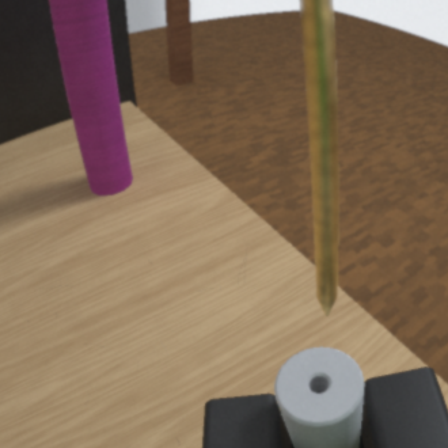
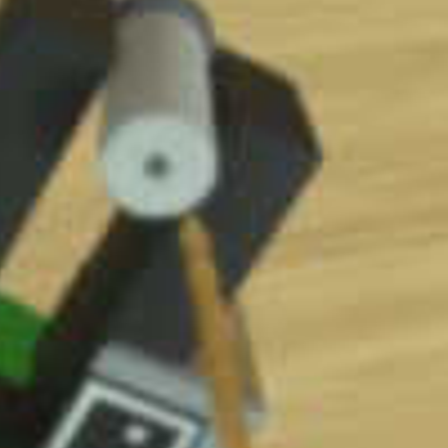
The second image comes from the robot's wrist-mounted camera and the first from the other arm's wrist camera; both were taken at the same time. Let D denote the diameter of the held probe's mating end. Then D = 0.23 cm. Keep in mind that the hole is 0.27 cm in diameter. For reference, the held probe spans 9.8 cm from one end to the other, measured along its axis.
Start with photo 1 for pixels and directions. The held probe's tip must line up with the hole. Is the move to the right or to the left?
Left

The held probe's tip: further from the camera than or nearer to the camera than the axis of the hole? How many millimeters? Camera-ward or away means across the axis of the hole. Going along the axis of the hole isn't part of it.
2.8 mm further

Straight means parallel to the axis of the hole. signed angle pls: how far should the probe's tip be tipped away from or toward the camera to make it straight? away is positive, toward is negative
+3°

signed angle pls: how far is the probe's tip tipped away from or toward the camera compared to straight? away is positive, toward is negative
-3°
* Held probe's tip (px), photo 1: [326, 315]
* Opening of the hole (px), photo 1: [318, 383]
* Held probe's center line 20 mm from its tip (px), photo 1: [324, 157]
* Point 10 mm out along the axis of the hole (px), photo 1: [313, 344]
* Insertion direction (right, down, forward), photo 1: [0.16, 0.74, 0.65]
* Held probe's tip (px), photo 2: [190, 216]
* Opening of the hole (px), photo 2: [156, 168]
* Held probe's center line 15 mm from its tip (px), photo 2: [208, 309]
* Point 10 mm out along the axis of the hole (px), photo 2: [157, 221]
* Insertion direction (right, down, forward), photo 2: [-0.02, -0.57, 0.82]
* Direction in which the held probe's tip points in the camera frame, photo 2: [-0.10, -0.56, 0.82]
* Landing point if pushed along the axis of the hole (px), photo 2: [186, 156]
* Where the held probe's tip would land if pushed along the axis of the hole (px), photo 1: [331, 363]
